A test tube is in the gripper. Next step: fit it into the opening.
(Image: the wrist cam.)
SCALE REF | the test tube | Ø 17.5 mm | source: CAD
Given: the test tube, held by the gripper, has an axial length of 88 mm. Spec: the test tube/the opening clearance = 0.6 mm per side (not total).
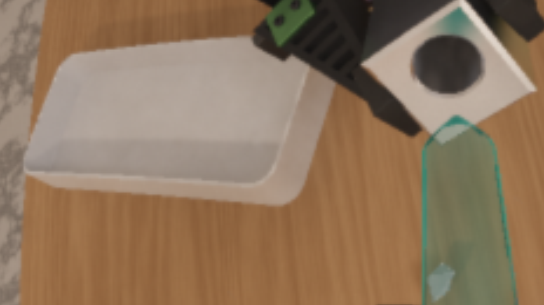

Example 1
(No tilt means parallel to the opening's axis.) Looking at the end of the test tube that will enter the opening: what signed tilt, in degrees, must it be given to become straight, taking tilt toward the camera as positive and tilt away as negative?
3°
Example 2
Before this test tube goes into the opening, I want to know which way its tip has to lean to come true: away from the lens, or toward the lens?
Toward the lens
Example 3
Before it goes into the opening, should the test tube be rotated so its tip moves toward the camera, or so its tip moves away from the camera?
It should be rotated so its tip moves toward the camera.
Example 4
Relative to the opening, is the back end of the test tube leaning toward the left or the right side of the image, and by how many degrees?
Toward the right side, 2 degrees
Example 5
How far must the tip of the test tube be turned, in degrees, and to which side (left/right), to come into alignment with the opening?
2 degrees, right
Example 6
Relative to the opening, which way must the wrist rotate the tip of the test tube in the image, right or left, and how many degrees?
Right, 2 degrees
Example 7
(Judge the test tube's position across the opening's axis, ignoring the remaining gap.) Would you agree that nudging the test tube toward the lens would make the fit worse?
No
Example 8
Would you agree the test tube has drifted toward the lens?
No
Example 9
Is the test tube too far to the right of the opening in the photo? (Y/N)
Y
